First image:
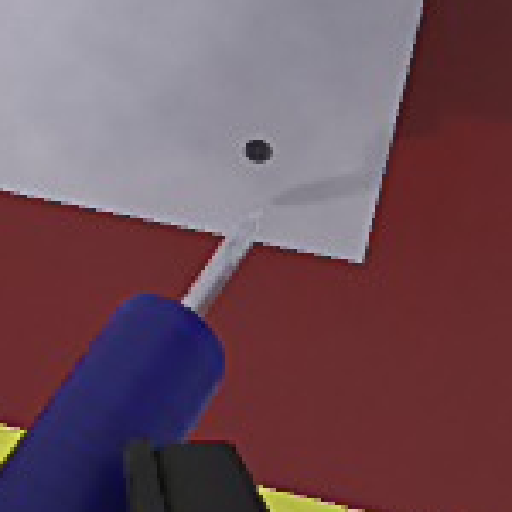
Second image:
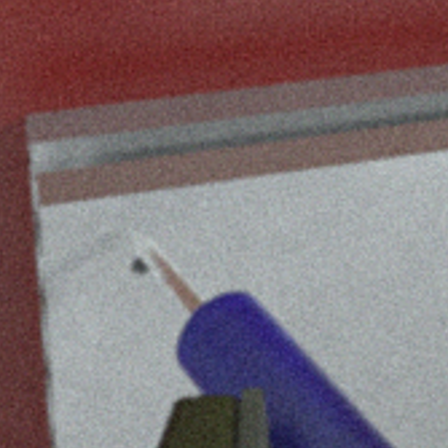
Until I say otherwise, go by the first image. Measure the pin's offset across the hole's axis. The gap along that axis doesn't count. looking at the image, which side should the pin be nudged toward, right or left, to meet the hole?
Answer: left
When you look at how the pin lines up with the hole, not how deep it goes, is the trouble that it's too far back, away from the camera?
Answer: Yes
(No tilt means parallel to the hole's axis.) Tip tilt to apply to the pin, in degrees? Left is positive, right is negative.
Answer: +17°
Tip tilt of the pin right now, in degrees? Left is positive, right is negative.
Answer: -17°
